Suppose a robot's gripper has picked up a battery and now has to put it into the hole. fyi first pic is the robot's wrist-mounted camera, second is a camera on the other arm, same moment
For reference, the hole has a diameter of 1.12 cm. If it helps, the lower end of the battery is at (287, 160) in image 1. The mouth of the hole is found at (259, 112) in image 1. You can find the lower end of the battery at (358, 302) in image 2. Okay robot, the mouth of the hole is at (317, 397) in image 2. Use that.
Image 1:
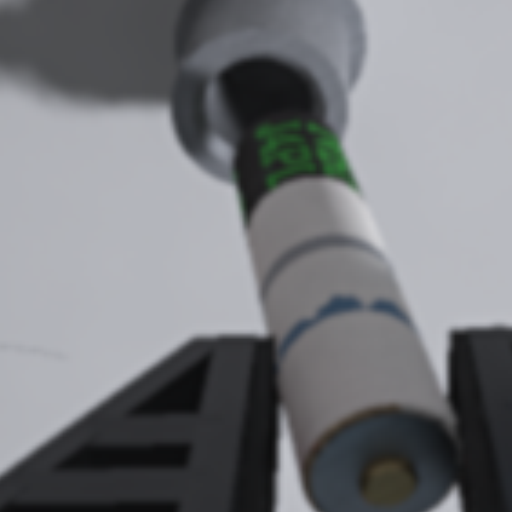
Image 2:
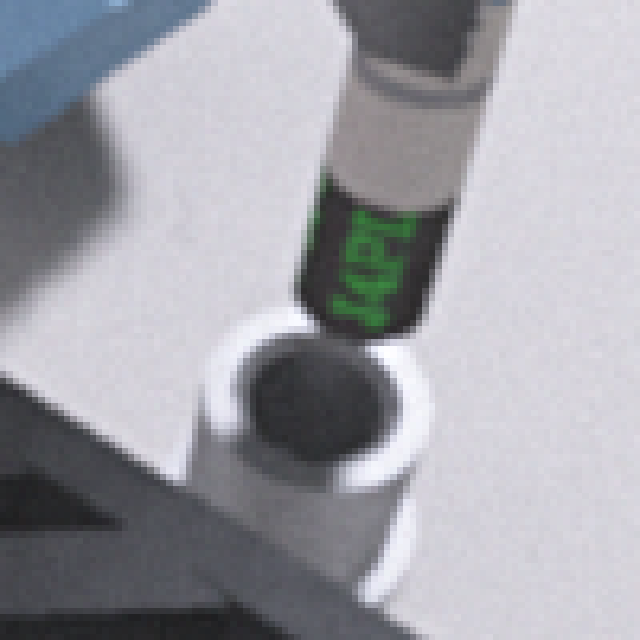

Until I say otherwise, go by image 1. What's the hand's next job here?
Swing the battery's back end 10 deg left and 4 deg away from the camera, pivoting on its tip. Move the battery 3.3 mm left. Then push it straight in.
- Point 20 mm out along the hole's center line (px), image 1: (243, 215)
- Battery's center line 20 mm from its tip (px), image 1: (321, 271)
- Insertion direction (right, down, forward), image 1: [-0.10, -0.64, 0.76]
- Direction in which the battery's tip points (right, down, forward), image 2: [-0.04, 0.73, 0.69]
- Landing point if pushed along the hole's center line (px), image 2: (338, 371)
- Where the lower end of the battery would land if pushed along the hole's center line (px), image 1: (291, 116)
